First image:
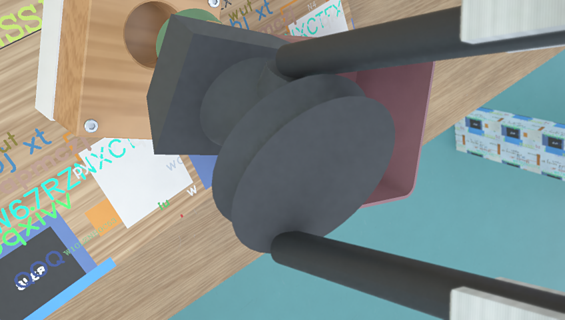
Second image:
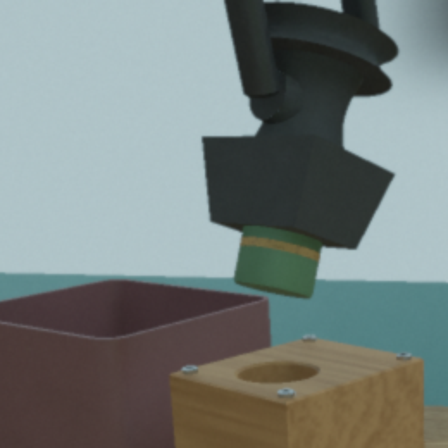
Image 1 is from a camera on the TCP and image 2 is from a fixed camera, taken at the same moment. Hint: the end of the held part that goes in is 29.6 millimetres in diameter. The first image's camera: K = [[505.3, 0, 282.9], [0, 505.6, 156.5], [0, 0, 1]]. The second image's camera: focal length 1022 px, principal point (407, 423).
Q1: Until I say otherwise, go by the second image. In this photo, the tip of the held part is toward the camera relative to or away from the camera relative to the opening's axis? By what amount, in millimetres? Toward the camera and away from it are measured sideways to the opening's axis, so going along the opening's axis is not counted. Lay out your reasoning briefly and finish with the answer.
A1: The second image: tip at (272, 290), opening at (277, 371)
The first image: tip at (189, 41), opening at (157, 35)
Let g be the gap along the axis, d the offset away from the second image's camera, and s the offset to the right in the second image
s ≈ -0.2 mm
In the second image it looks 29.9 mm out along the axis: 0.97 g + 0.26 d = 29.9
In the first image it looks 0.0 mm across the axis (down is positive): 0.68 d + 0.73 s = 0.0
Solving: g = 30.8 mm, d = 0.2 mm
So: Away, 0.2 mm
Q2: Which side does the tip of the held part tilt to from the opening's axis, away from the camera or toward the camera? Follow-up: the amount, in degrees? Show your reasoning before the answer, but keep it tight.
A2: If it were straight, the held part would be seen about 80° from end-on
It's seen about 95° from end-on
Its rear end leans 95 - 80 = 15° away from the camera, so its tip points toward the camera
So: Toward, 15 degrees
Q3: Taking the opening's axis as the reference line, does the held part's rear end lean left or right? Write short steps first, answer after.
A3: Tip at (272, 290)
50 mm back along its center line: (298, 156)
If it were straight, that would be at (265, 149)
The difference has a component of 33.3 px right
At about 2.8 px/mm, that's 33.3 / 2.8 = 11.9 mm
Its rear end leans asin(11.9 / 50) = 14° that way, so its tip points left
So: Right
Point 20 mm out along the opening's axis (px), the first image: (176, 39)
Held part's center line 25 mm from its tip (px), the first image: (215, 70)
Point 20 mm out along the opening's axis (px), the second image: (274, 319)
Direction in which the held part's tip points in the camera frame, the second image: [-0.19, 0.98, 0.02]
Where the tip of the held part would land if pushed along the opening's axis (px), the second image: (277, 371)
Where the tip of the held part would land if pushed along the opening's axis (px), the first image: (158, 35)
